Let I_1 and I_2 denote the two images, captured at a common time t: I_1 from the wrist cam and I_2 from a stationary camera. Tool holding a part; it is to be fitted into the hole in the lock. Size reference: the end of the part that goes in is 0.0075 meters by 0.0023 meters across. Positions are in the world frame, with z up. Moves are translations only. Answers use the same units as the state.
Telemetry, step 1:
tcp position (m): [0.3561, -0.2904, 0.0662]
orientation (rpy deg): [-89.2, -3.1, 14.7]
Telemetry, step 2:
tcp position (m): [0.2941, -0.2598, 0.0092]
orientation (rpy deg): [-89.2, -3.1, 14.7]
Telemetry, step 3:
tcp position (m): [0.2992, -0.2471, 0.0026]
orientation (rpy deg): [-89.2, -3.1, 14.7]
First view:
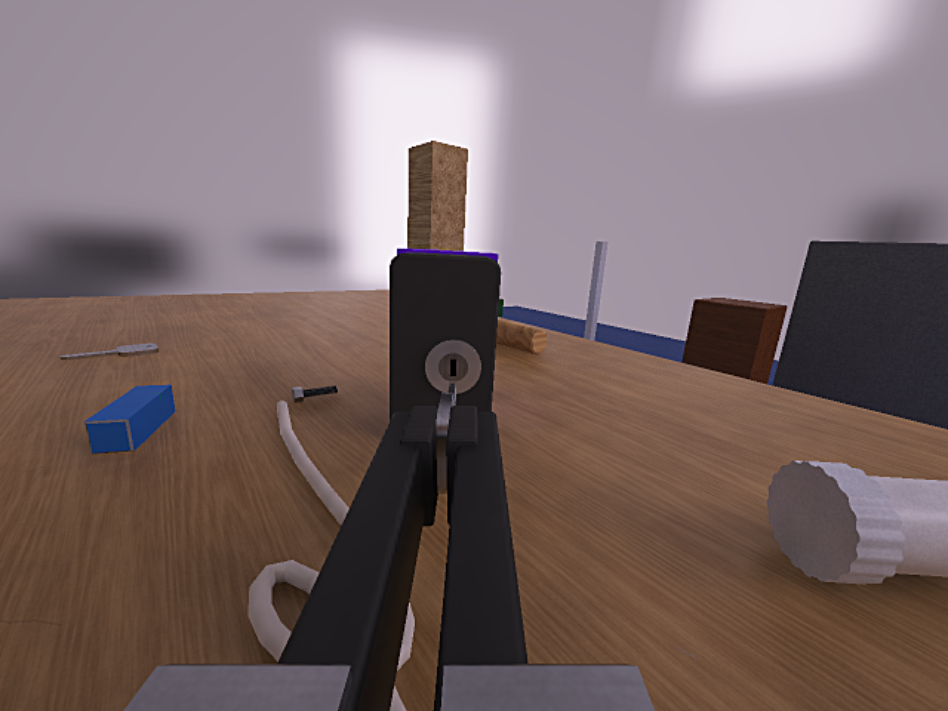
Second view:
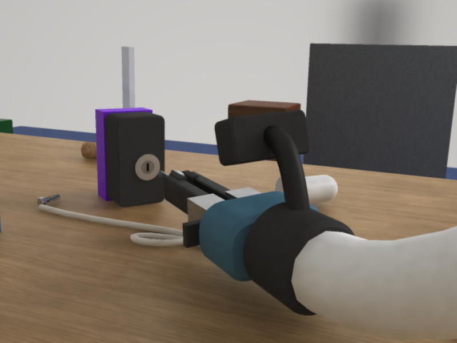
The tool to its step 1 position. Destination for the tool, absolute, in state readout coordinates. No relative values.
[0.3561, -0.2904, 0.0662]
